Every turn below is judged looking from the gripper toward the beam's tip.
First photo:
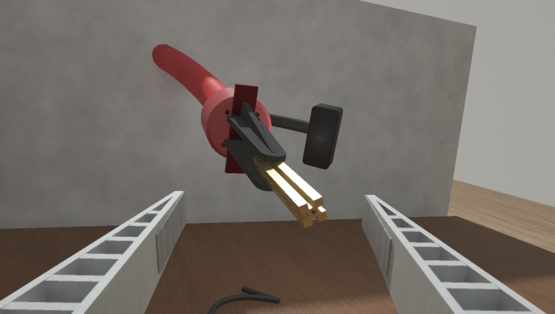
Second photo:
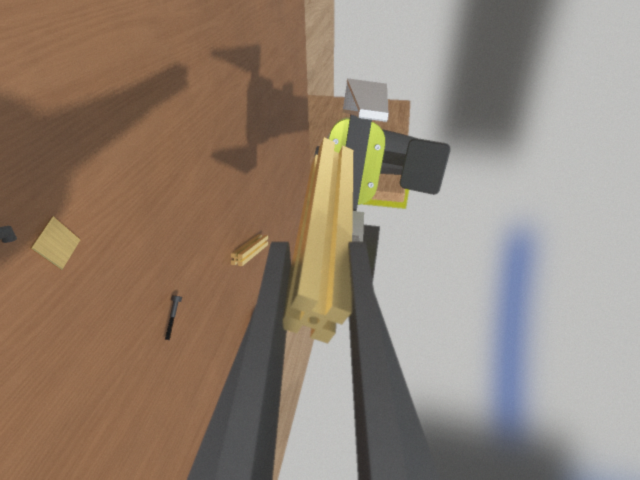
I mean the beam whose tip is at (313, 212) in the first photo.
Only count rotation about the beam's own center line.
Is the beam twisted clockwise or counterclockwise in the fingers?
clockwise
